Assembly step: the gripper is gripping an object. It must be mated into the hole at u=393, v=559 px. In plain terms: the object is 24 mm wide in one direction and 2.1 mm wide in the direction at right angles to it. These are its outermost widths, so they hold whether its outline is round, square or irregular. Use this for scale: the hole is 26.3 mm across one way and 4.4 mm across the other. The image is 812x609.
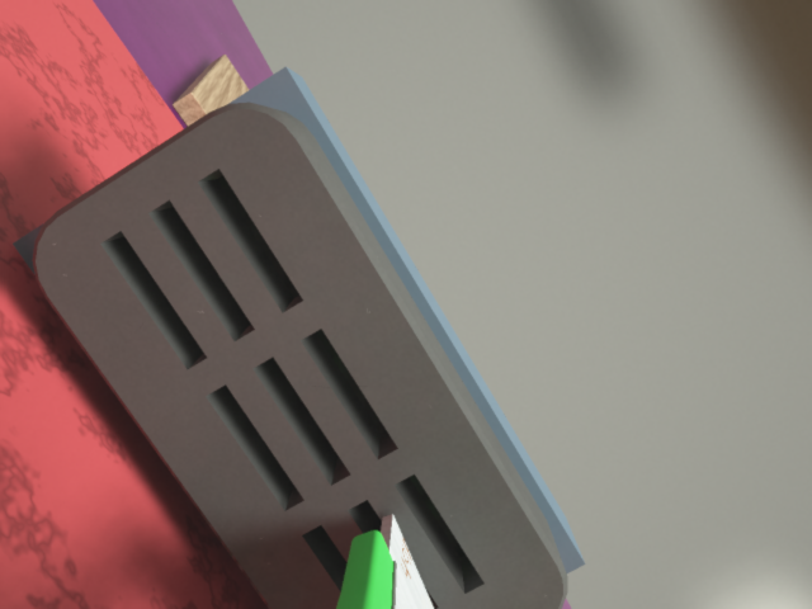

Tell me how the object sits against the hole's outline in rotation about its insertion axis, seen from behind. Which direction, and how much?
Clockwise, 9 degrees
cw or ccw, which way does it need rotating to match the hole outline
ccw
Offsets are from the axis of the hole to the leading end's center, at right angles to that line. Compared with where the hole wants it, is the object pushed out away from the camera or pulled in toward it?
Pushed out
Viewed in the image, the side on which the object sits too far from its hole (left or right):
Right
